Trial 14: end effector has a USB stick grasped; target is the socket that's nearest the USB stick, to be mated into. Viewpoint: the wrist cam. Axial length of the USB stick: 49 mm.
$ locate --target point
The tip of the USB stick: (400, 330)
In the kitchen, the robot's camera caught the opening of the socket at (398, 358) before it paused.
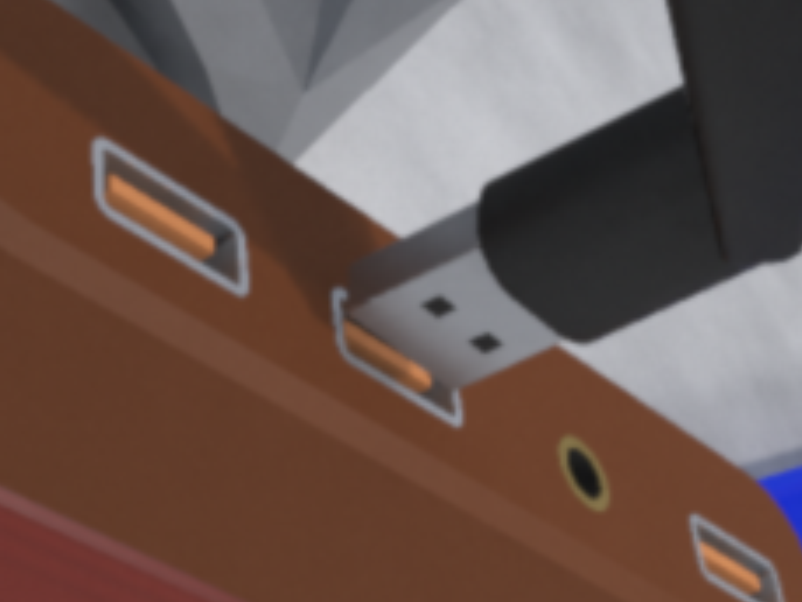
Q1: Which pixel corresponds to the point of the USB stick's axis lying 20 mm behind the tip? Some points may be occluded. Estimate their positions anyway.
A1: (628, 220)
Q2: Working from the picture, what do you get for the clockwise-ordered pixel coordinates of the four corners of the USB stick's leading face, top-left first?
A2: (346, 263), (453, 345), (452, 394), (343, 313)
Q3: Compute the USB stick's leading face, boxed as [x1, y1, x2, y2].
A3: [343, 263, 453, 394]
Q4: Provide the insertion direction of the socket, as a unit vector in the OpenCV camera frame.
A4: [-0.83, 0.47, 0.30]
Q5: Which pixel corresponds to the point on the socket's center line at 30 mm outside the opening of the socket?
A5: (734, 162)
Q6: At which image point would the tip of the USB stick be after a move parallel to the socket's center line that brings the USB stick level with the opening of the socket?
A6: (373, 346)
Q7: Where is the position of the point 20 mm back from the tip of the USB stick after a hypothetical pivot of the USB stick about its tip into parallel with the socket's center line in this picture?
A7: (624, 198)
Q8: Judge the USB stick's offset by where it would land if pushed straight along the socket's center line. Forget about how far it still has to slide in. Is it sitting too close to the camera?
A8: Yes
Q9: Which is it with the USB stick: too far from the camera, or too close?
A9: Too close to the camera, 2.3 mm.
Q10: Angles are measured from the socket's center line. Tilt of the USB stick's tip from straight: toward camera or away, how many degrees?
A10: Away, 4°
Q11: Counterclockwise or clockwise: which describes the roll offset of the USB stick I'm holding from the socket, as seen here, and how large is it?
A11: Clockwise, 5°.
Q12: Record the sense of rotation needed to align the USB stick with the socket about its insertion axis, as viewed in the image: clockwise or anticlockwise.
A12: anticlockwise
